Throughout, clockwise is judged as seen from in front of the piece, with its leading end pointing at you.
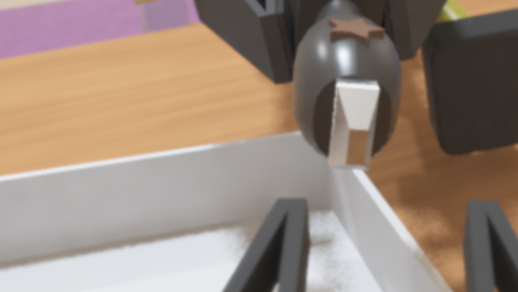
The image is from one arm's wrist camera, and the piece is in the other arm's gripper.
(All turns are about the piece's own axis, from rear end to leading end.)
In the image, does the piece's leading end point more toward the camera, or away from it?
Toward
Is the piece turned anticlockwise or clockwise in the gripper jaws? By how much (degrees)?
Clockwise, 15.9°
